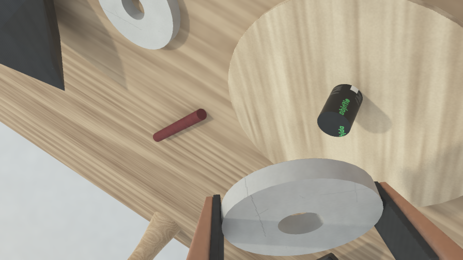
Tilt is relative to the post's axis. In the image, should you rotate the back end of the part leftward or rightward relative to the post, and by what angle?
Leftward, 32°
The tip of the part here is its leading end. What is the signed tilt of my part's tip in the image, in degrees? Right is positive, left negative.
-32°
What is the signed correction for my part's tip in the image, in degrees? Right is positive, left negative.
32°
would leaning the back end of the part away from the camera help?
yes
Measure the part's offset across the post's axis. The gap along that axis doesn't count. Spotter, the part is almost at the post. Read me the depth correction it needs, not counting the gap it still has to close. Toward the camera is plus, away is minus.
-3 mm
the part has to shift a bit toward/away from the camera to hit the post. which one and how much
away, 3 mm
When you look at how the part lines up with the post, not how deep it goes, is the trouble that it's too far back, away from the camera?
No
